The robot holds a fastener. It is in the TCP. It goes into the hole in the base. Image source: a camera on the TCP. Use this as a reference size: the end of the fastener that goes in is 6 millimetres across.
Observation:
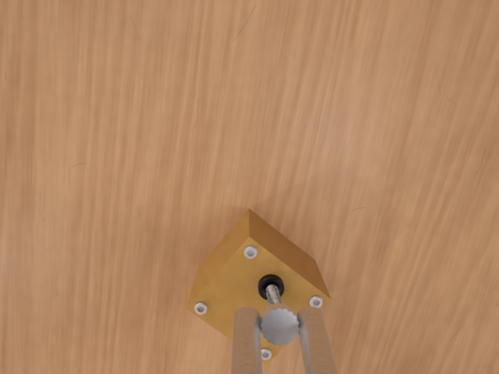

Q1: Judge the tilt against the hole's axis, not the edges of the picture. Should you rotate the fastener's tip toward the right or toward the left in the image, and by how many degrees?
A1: Toward the right, 2°
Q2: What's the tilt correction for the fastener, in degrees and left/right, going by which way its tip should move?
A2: 2° right
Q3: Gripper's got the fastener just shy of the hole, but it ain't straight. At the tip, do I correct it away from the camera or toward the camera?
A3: Toward
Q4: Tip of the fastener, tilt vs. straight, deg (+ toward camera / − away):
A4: -11°
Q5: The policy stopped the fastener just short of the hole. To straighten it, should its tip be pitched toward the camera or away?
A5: Its tip should be pitched toward the camera.
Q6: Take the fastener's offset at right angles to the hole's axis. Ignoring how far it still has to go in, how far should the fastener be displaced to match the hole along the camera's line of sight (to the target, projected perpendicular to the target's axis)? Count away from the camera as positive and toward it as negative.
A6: +2.4 mm
